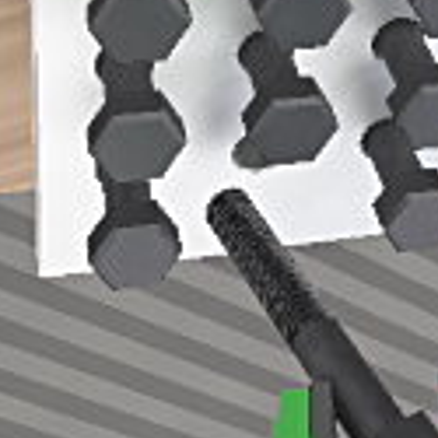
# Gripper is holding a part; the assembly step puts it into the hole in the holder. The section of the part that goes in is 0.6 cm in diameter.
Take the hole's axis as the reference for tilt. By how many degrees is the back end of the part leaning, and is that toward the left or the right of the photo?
16°, toward the right.

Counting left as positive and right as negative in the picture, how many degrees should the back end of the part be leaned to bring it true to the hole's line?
16°

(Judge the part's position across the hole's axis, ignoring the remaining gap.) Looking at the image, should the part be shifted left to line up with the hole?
No

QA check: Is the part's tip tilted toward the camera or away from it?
The tip is tilted 5° toward the camera.

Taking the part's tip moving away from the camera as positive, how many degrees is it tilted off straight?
-5°

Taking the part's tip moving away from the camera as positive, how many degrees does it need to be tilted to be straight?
5°
